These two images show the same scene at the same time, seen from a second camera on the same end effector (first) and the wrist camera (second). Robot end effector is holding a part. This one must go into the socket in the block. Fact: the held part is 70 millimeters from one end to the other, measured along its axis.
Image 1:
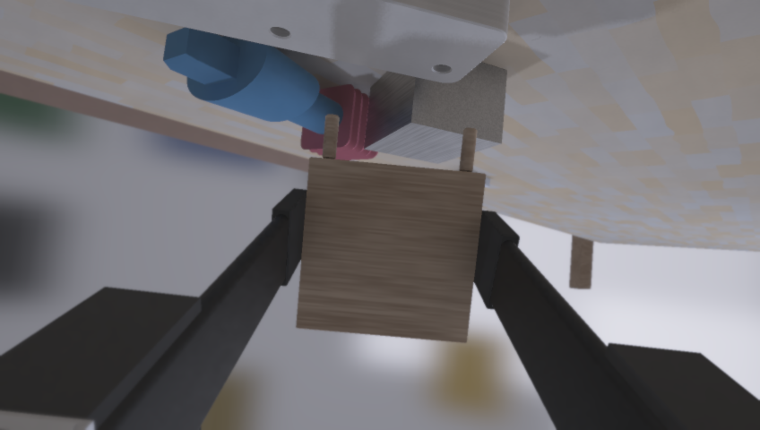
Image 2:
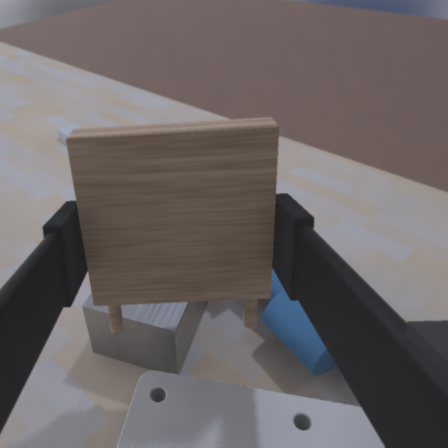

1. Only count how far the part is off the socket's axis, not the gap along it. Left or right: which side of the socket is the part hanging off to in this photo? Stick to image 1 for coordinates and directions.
right

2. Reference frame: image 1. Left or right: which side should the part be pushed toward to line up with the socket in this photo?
left

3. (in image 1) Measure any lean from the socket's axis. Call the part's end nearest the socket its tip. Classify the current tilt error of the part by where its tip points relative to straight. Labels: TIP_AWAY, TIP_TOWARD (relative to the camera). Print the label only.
TIP_TOWARD

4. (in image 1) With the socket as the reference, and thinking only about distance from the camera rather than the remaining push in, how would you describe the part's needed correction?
Closer to the camera

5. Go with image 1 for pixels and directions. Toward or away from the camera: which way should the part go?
Toward the camera

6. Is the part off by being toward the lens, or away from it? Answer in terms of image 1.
Away from the lens, 22.9 mm.
